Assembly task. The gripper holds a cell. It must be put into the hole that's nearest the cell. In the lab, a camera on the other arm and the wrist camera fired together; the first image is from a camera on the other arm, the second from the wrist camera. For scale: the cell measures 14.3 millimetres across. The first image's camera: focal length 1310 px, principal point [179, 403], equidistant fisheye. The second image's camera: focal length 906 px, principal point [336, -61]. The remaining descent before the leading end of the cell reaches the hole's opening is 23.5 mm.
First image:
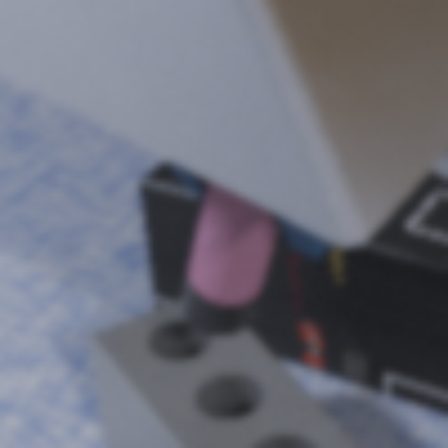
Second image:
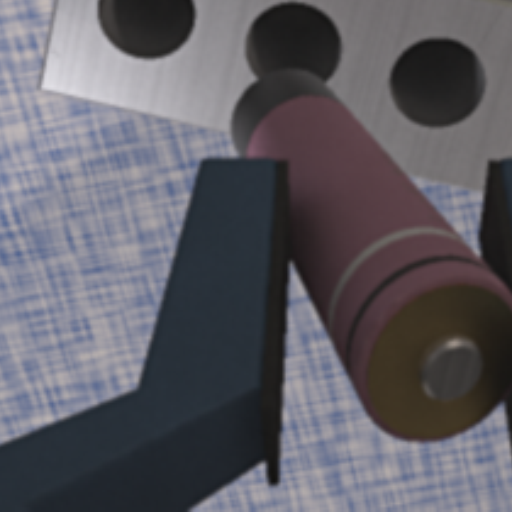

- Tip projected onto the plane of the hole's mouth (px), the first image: [225, 398]
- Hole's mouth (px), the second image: [293, 48]
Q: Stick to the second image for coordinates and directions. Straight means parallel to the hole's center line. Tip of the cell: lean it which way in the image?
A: Right
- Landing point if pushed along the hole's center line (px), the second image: [293, 55]
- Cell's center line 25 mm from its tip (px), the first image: [239, 224]
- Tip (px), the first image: [217, 310]
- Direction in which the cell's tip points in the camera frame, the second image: [-0.30, -0.18, 0.94]
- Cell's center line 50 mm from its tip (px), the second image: [446, 362]
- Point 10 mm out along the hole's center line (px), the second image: [290, 72]
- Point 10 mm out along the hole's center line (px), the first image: [226, 360]
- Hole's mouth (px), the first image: [229, 396]
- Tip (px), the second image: [284, 121]
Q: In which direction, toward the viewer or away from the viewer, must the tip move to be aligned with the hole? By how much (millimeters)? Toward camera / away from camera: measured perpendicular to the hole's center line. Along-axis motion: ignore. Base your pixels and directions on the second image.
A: Toward, 1.2 mm
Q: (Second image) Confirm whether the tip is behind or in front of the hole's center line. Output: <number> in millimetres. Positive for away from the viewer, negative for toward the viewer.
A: +1.2
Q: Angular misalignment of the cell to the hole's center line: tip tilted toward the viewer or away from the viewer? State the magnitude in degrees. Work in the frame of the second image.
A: Away, 5 degrees
